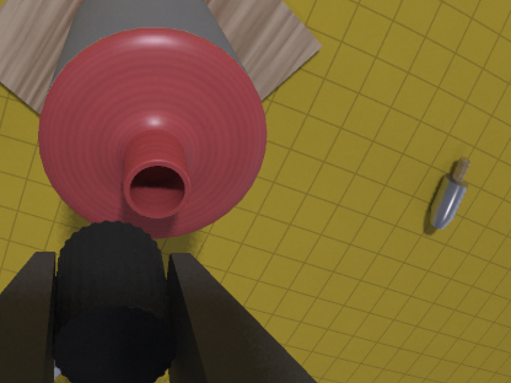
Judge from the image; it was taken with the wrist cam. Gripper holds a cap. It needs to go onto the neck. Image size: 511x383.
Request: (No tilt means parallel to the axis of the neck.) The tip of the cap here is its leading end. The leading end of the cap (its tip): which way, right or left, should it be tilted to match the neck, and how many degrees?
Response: Right, 3°
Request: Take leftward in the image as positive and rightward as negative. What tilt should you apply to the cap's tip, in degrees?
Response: -3°
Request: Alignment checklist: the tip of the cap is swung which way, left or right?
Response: left
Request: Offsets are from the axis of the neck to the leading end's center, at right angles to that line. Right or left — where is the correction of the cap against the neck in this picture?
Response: Right
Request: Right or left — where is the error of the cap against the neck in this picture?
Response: Left
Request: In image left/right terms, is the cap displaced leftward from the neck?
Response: Yes
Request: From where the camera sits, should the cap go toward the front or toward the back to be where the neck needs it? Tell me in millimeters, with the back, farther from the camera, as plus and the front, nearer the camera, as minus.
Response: -7.6 mm
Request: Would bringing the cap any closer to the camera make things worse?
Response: No
